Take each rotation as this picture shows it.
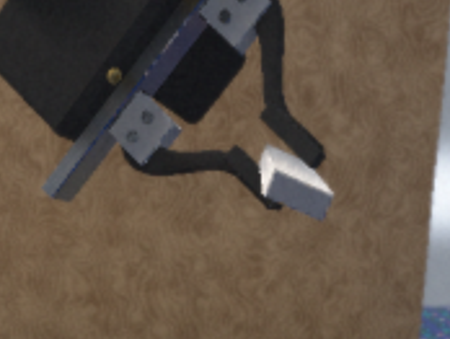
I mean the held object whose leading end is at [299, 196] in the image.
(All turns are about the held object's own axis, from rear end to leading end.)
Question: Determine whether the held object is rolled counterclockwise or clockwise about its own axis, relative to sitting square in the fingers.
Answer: counterclockwise
